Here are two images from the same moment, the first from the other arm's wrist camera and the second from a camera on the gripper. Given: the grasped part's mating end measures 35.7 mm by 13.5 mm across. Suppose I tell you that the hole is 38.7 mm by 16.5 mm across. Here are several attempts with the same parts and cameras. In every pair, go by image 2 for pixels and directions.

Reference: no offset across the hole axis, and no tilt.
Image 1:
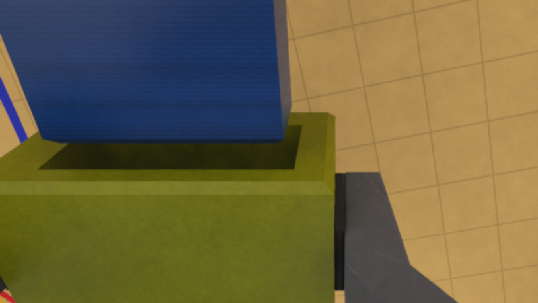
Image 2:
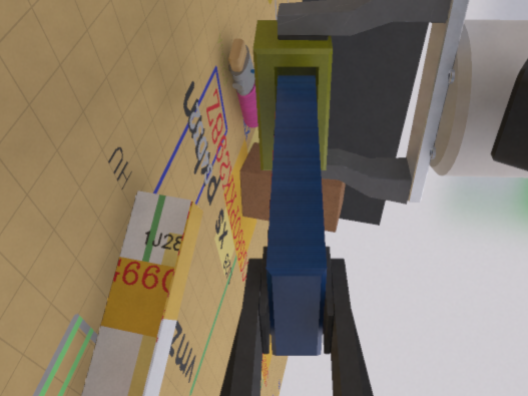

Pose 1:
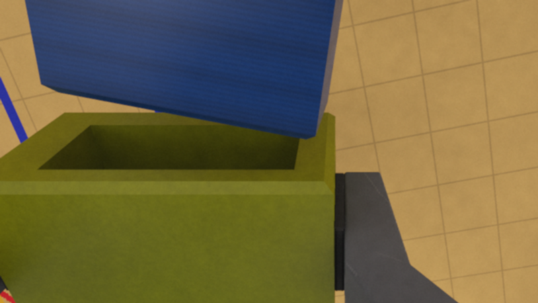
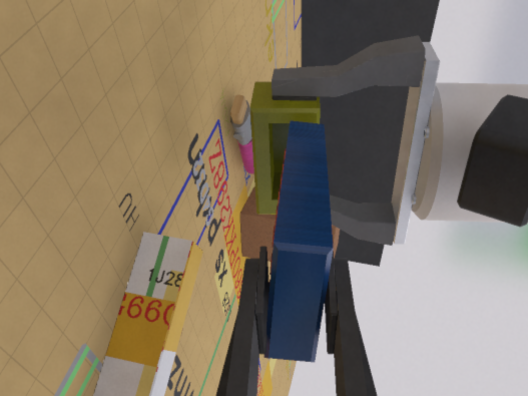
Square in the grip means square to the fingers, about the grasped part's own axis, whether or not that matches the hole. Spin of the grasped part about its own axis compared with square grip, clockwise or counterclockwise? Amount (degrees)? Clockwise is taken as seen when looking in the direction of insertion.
6° clockwise

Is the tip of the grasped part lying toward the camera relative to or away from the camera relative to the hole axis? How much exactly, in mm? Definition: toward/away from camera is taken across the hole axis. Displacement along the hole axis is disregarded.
6.0 mm toward

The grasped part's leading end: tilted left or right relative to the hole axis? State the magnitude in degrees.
1° right

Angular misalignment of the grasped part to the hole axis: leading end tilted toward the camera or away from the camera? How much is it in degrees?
9° away

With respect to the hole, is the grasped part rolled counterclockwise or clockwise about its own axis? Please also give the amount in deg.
5° clockwise

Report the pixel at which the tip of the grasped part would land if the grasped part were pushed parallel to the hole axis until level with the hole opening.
(302, 152)

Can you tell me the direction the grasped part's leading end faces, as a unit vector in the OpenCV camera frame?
[0.03, -0.51, 0.86]

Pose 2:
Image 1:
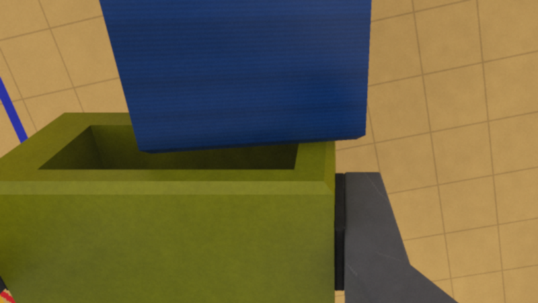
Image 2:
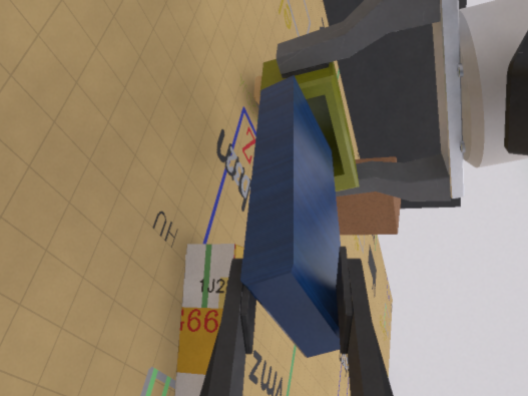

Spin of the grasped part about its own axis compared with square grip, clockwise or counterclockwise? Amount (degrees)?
25° counterclockwise

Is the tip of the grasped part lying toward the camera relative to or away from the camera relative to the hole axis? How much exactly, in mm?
10.4 mm toward

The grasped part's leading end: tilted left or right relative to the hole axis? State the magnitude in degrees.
0°

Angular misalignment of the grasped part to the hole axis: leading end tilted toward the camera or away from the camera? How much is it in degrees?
1° away

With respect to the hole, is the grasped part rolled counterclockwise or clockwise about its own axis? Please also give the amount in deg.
10° counterclockwise

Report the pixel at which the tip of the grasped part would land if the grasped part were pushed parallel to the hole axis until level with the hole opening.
(297, 119)

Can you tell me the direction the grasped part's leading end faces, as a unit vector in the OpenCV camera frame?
[0.00, -0.70, 0.72]

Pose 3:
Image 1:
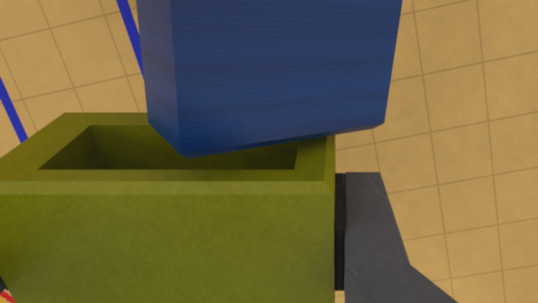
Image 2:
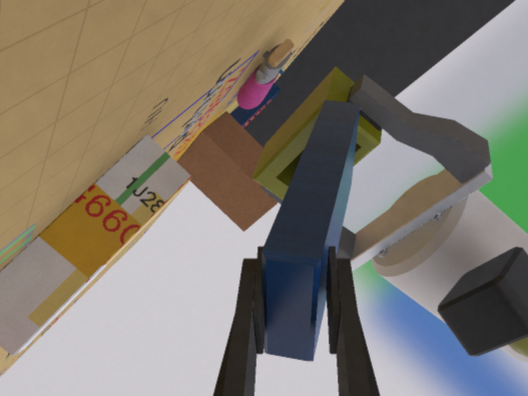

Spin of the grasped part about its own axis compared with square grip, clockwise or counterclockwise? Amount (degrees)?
1° clockwise

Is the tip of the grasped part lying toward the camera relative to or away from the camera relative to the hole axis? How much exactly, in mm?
13.9 mm toward

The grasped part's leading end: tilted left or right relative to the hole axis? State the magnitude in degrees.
2° right

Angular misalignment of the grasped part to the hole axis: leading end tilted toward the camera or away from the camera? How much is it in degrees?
8° away

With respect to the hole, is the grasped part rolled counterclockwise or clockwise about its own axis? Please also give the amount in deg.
37° counterclockwise

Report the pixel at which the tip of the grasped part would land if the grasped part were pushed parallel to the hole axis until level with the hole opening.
(339, 140)

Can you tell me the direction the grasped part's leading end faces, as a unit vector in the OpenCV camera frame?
[0.20, -0.60, 0.78]

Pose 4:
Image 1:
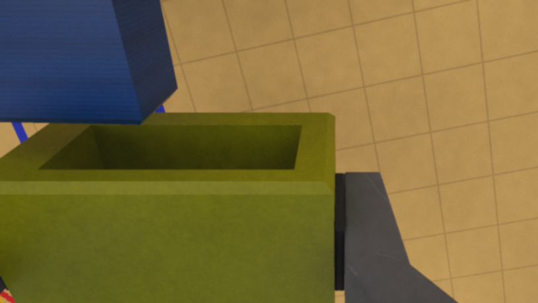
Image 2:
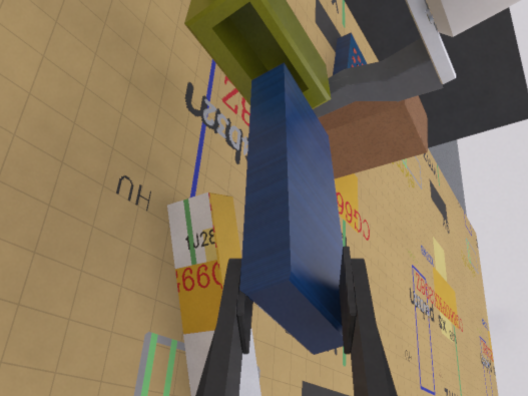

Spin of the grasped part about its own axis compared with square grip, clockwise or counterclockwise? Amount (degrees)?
29° counterclockwise

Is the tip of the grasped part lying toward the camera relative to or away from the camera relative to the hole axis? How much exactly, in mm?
15.8 mm away

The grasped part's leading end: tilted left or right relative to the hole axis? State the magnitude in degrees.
0°

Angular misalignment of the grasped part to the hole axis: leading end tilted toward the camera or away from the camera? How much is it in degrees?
0°

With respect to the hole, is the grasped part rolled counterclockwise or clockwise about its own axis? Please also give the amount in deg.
3° clockwise

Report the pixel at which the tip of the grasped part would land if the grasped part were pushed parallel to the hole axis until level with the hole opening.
(291, 98)

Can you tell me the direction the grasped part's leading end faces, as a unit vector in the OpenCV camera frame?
[-0.03, -0.74, 0.67]

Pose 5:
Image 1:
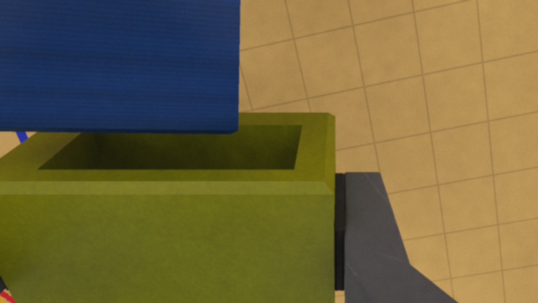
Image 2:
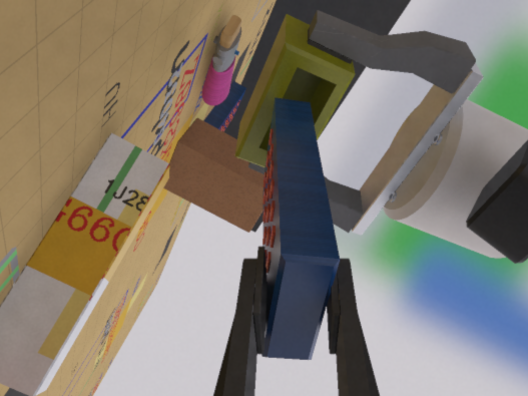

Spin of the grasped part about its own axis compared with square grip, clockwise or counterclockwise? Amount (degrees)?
9° clockwise

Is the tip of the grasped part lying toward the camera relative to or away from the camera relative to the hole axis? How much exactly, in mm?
8.1 mm away

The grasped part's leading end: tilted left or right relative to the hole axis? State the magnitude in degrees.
3° left

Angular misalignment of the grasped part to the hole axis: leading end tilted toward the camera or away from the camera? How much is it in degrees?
7° away

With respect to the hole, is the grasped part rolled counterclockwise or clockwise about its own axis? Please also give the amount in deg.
15° counterclockwise

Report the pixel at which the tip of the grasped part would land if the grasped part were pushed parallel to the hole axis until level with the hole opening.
(285, 135)

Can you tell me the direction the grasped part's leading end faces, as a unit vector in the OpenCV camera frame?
[-0.05, -0.61, 0.79]
